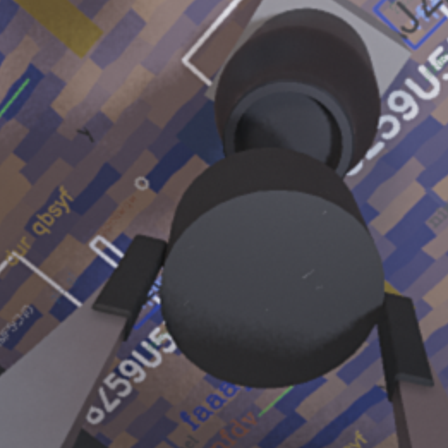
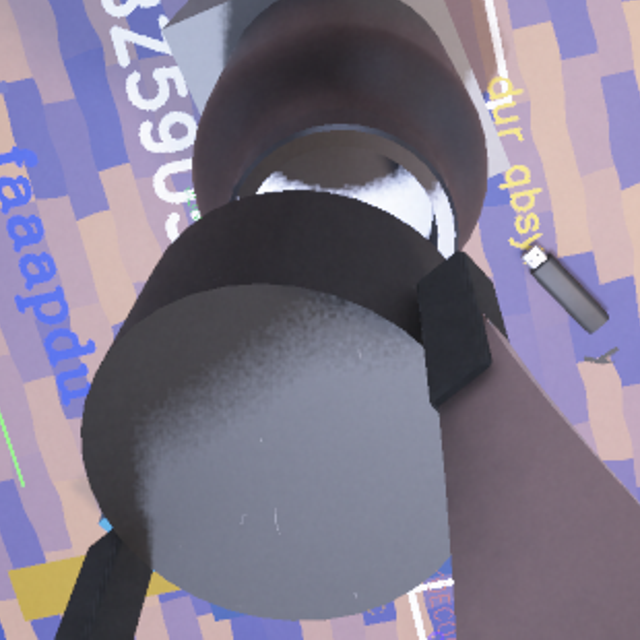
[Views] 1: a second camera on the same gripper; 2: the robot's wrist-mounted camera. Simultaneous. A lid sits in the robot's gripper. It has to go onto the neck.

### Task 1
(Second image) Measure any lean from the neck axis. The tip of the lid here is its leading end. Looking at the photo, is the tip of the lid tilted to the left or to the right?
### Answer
To the right.
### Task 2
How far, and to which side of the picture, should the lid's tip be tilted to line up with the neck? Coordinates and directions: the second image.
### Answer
6° to the left
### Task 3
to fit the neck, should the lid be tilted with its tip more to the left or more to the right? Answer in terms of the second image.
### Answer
left
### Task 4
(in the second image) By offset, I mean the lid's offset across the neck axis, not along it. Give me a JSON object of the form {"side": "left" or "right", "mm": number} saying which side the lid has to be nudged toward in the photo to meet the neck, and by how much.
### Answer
{"side": "right", "mm": 5}
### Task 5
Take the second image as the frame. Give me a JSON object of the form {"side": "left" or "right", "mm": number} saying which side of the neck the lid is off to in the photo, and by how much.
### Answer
{"side": "left", "mm": 5}
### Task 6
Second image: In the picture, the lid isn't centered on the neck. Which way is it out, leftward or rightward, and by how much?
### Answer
Leftward, 5 mm
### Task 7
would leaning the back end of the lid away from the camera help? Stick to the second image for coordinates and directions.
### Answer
no
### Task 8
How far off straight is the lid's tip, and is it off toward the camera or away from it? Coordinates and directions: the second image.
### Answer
7°, toward the camera
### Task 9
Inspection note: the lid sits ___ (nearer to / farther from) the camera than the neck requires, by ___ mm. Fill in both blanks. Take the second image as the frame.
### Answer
Nearer to, 5 mm
